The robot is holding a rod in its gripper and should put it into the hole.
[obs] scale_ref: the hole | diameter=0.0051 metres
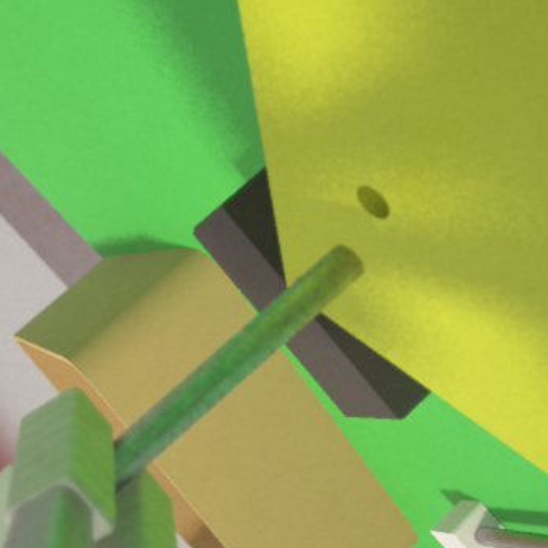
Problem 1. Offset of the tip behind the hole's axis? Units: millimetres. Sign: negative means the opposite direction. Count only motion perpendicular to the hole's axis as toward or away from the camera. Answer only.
1.6

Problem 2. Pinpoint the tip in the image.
[349, 259]

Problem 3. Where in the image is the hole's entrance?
[372, 202]

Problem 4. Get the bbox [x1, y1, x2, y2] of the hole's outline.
[356, 185, 389, 219]

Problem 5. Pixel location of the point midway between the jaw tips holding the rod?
[98, 461]

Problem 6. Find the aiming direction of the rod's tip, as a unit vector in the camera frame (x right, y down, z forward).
[0.75, -0.64, 0.15]

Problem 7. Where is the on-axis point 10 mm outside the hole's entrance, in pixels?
[314, 254]

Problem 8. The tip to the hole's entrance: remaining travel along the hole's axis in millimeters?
6.5 mm

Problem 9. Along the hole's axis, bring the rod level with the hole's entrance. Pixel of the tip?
[386, 226]

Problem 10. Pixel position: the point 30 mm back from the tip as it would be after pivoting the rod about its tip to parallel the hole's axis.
[167, 423]

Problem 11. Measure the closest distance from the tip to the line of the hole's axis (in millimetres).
3.6 mm
